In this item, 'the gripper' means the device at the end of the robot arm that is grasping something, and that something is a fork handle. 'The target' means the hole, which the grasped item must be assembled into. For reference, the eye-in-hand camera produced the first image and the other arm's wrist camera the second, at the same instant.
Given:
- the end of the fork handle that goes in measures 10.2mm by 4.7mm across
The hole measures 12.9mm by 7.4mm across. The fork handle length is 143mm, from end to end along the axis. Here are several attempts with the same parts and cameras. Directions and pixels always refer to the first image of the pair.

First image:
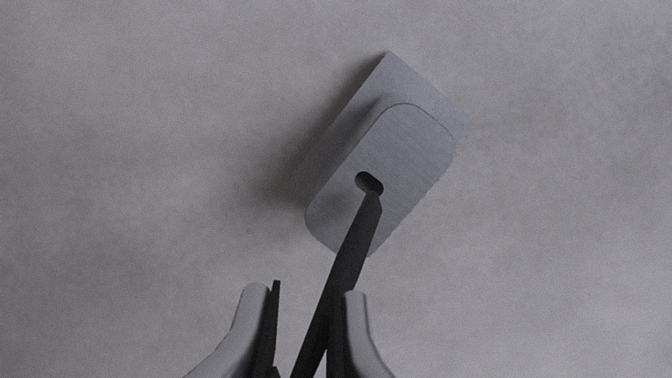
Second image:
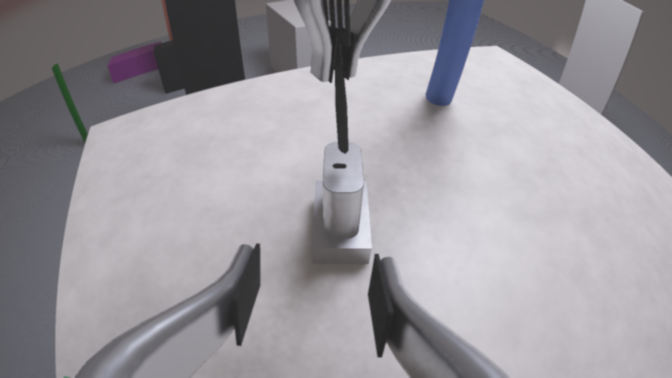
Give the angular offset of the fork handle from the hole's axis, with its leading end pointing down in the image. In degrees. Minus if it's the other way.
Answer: -5
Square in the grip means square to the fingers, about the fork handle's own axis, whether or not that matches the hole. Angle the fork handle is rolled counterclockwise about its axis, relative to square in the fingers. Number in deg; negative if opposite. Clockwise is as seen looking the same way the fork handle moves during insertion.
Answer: 23
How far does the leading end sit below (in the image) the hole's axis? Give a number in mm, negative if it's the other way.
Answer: 1.7
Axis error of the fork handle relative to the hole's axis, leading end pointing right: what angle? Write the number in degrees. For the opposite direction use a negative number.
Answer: 9
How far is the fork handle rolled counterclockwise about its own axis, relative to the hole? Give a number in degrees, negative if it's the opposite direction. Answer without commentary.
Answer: -36
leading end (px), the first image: [375, 199]

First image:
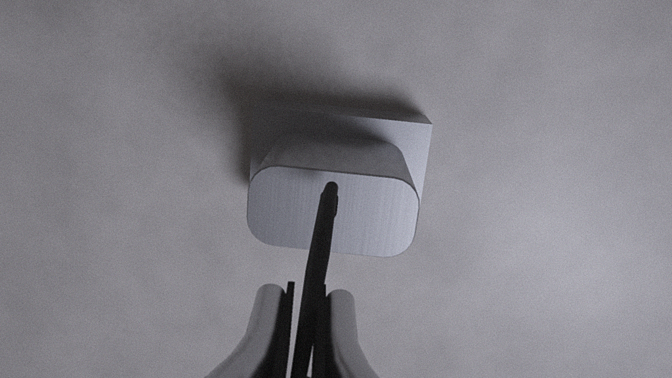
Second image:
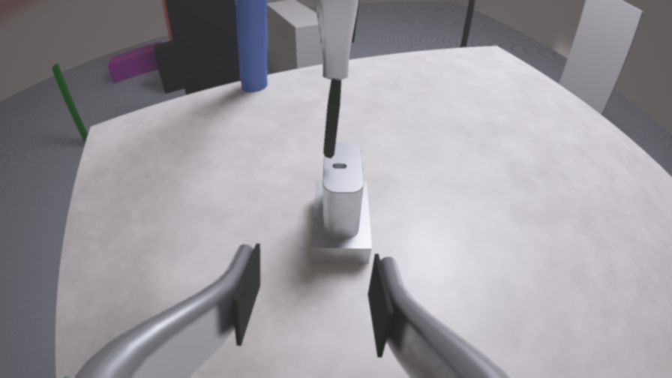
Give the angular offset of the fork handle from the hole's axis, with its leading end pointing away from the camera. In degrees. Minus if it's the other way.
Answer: -5
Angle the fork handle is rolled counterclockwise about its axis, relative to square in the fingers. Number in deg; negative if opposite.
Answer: -17
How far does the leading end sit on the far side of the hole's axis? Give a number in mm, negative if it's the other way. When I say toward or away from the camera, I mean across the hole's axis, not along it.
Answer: -9.8
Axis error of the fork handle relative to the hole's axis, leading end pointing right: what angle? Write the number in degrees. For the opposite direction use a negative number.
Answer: 0
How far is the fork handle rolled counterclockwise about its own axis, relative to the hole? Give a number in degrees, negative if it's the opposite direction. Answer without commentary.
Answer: -17
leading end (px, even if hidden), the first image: [329, 189]
